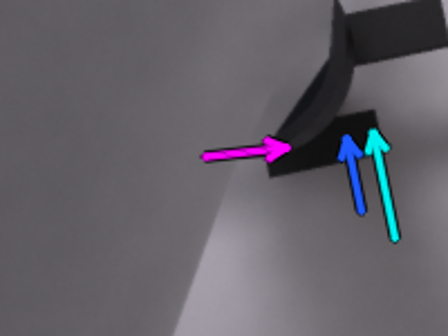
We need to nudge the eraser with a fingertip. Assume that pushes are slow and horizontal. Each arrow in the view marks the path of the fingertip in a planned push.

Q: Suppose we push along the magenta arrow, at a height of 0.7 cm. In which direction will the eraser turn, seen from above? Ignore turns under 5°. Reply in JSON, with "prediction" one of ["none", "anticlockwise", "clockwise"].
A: {"prediction": "none"}
